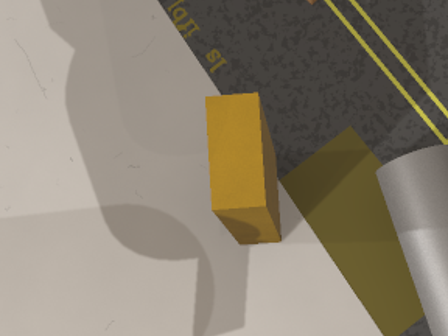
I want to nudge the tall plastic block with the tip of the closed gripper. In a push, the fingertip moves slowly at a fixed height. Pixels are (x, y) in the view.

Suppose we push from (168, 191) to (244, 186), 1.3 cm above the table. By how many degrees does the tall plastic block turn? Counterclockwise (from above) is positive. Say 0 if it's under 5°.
-19
